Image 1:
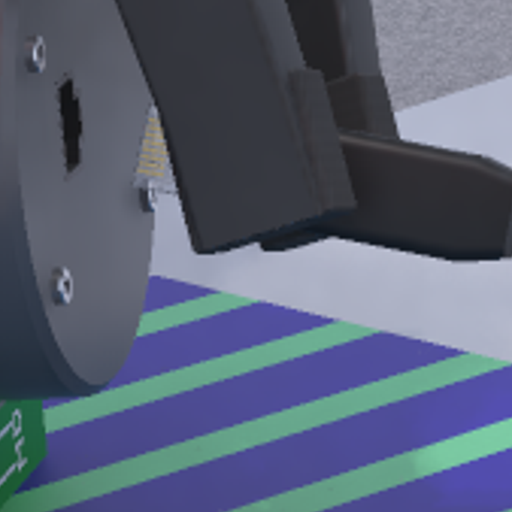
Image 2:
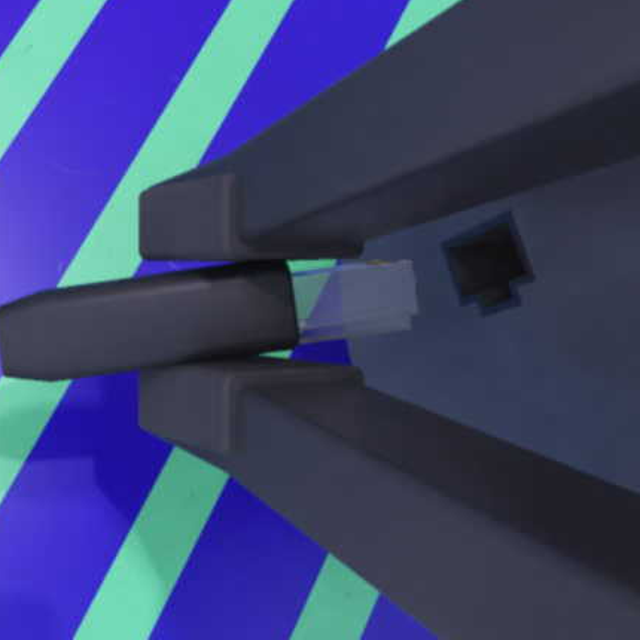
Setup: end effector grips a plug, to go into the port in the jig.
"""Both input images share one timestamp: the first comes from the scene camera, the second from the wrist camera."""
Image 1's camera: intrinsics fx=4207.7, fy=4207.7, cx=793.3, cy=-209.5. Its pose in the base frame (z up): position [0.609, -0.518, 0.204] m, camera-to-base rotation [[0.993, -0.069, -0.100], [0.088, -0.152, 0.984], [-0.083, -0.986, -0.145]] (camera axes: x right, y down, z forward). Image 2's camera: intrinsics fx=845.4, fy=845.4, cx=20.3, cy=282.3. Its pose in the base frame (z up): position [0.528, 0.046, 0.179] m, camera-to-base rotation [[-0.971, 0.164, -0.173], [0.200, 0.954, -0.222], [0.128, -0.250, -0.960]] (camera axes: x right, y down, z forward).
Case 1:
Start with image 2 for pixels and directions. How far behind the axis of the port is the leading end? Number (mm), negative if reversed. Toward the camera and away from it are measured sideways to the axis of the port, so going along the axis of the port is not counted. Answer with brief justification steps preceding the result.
Image 2: leading end at (399, 285), port at (484, 260)
Image 1: leading end at (146, 144), port at (69, 125)
Let g be the gap along the axis, d the offset away from image 2's camera, and s the offset downward in image 2
s ≈ 1.2 mm
In image 2 it looks 10.1 mm out along the axis: 0.78 g + 0.62 d = 10.1
In image 1 it looks 3.2 mm across the axis (down is positive): 1.0 d - 0.07 s = 3.2
Solving: g = 10.3 mm, d = 3.3 mm
Answer: 3.3
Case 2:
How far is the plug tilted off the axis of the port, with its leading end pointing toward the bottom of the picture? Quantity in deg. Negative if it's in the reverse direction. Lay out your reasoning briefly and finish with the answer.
Leading end at (399, 285)
50 mm back along its center line: (18, 337)
If it were straight, that would be at (25, 354)
The difference has a component of 17.5 px toward the top of the picture
At about 7.91 px/mm, that's 17.5 / 7.91 = 2.2 mm
Its back end leans asin(2.2 / 50) = 3° that way, so its leading end points toward the bottom of the picture
Answer: 3
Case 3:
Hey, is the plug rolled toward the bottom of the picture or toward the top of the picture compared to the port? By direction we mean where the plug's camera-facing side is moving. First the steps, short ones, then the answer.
Across its leading end, its midline runs from (395, 251) to (404, 318)
Matched to the port, that would run from (392, 252) to (407, 318)
So it's rolled about 14° toward the bottom of the picture
Answer: Down
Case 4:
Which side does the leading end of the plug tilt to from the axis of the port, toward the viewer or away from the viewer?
Toward
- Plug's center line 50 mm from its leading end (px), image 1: (500, 214)
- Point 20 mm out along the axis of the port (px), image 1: (213, 116)
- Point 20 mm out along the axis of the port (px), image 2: (343, 286)
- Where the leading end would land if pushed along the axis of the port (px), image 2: (469, 272)
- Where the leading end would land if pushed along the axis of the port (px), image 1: (73, 149)
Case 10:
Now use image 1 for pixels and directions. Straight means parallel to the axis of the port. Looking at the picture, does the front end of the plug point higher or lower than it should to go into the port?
higher
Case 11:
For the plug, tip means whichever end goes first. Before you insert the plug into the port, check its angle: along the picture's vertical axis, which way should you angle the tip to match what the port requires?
Down
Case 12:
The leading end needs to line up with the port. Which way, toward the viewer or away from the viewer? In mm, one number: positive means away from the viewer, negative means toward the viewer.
-1.4
